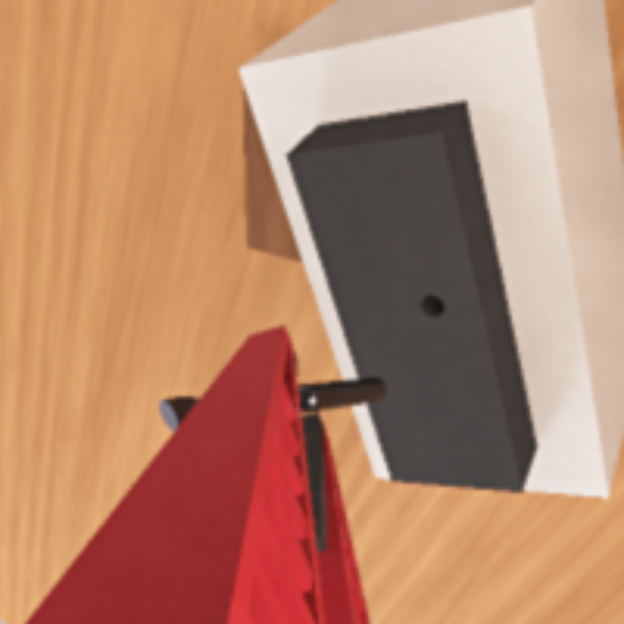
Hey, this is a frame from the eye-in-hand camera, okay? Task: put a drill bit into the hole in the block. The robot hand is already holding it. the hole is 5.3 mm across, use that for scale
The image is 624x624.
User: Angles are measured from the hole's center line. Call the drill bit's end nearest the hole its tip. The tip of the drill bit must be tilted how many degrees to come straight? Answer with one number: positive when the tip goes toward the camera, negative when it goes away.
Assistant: +26°
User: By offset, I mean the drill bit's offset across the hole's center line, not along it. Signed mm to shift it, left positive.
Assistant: -1.2 mm
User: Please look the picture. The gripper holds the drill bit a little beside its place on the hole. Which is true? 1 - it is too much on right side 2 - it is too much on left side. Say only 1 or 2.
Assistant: 2
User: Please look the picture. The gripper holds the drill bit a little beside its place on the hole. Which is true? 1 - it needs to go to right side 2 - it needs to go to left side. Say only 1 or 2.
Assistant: 1
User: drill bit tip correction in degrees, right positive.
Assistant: -22
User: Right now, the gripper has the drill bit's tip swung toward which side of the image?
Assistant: Right
